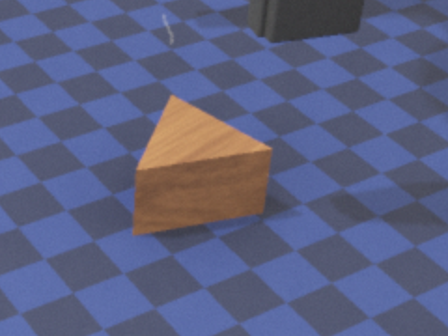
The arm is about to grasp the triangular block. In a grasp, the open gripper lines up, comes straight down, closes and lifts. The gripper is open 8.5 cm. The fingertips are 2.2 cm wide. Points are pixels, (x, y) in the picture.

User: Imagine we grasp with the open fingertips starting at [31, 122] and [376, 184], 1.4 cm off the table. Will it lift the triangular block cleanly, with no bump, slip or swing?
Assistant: Yes.
